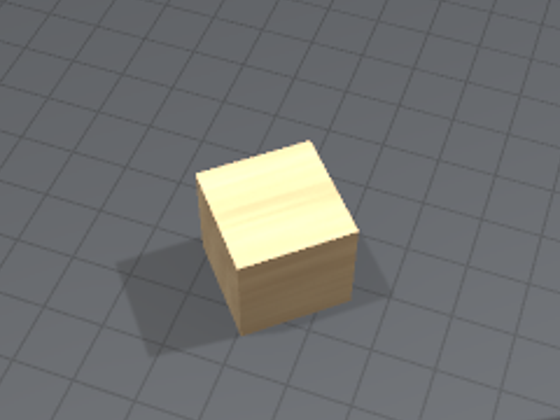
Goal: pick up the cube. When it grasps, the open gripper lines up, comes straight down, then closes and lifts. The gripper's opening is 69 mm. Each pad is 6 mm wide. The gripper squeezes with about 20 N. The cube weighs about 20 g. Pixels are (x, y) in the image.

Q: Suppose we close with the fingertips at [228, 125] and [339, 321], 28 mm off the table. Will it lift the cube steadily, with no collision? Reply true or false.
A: true
